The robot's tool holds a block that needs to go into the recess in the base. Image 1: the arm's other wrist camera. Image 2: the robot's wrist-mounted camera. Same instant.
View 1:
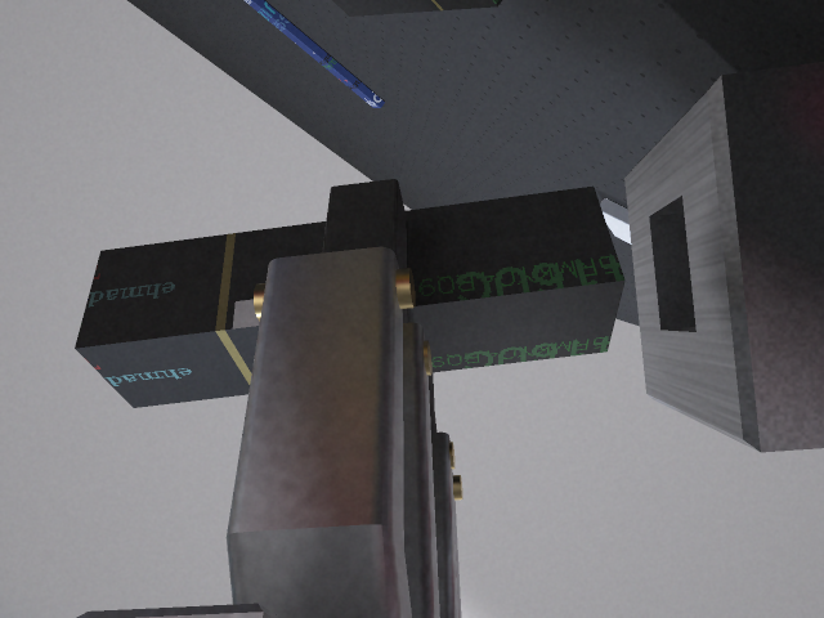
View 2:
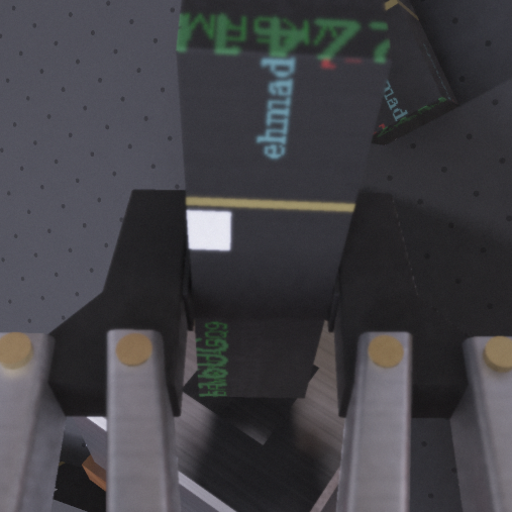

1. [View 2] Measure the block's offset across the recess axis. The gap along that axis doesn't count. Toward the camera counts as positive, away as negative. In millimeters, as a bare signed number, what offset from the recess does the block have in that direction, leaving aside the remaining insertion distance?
-1
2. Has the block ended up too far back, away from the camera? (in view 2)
Yes
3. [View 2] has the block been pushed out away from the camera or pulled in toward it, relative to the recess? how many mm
pushed out away from the camera, 1 mm
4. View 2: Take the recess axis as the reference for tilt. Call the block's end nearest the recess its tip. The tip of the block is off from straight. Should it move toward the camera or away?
toward
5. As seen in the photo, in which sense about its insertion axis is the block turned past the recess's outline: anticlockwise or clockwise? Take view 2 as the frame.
anticlockwise
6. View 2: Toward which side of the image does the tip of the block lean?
Left
